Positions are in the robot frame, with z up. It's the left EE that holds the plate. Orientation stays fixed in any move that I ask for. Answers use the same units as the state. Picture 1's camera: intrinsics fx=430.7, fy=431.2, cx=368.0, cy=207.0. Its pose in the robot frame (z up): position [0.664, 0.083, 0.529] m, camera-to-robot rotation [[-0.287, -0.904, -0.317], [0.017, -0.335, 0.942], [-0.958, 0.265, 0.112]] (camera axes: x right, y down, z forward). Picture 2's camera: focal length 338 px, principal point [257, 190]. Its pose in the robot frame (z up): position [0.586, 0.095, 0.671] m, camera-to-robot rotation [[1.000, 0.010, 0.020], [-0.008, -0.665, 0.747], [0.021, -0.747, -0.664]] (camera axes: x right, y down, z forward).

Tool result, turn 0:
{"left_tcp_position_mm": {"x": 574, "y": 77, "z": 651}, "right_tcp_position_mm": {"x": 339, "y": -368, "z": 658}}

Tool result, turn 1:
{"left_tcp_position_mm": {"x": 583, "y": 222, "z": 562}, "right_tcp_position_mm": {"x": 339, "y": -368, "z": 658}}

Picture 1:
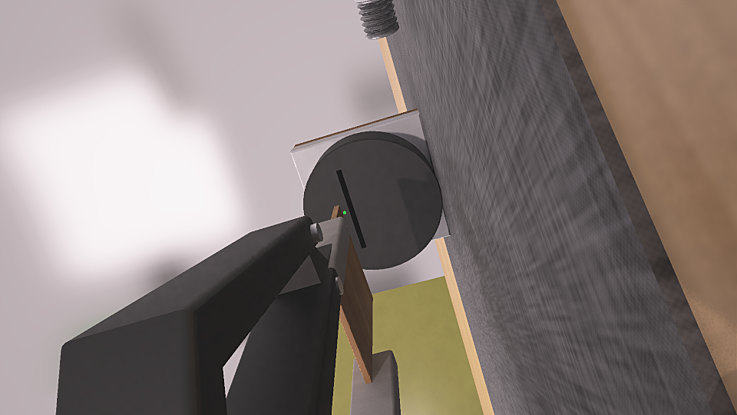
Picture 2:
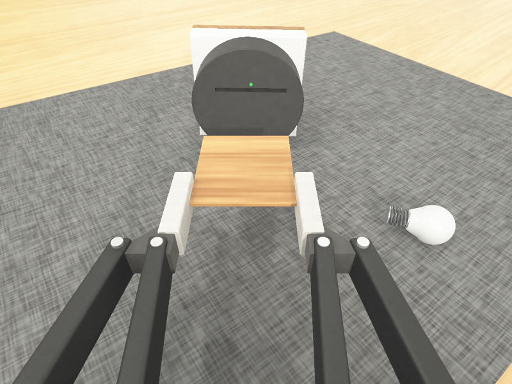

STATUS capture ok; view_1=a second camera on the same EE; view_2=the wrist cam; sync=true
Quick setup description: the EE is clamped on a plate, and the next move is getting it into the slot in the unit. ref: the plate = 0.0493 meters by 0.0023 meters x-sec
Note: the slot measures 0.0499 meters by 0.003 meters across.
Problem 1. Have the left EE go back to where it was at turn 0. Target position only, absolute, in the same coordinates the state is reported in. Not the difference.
{"x": 574, "y": 77, "z": 651}

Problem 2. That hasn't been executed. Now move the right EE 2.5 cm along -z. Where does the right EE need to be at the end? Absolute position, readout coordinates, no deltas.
{"x": 339, "y": -368, "z": 633}
